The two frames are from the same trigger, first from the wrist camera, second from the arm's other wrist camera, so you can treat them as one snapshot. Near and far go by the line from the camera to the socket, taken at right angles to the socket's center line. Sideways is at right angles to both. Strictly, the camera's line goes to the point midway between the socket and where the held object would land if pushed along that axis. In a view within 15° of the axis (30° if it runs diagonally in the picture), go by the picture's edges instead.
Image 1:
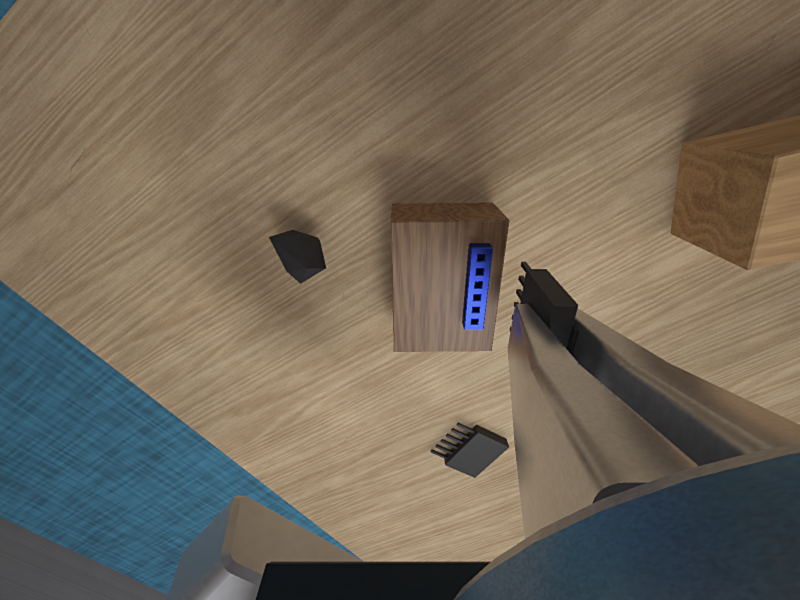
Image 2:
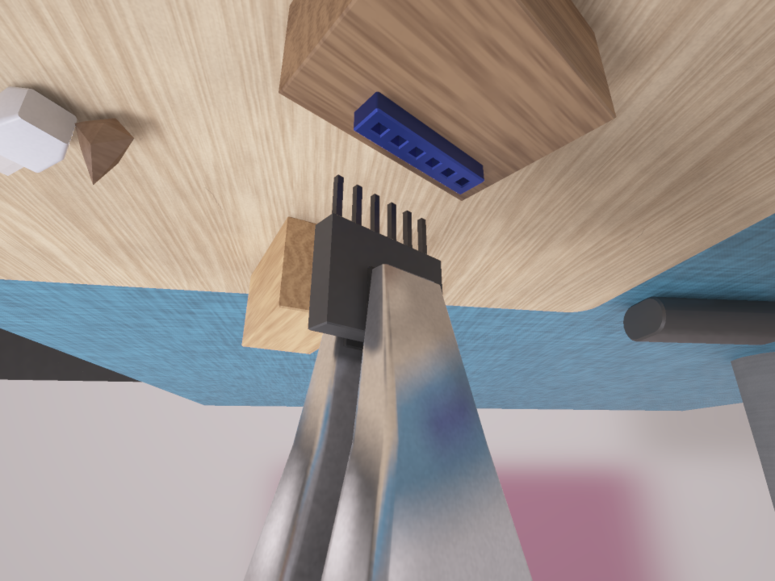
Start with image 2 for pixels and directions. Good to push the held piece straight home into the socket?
No. Move the held piece 9.2 mm right and 9.0 mm towards the camera. Then push it straight in.
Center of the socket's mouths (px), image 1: (477,291)
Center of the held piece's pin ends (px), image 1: (517,297)
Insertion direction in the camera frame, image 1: [0.00, -0.48, 0.88]
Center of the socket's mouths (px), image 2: (424,158)
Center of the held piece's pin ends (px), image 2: (383,200)
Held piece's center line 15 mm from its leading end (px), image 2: (383,258)
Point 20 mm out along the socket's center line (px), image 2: (427,241)
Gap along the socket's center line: 4.2 mm
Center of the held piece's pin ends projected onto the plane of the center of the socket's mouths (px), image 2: (383,185)
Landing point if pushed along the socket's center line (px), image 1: (513,292)
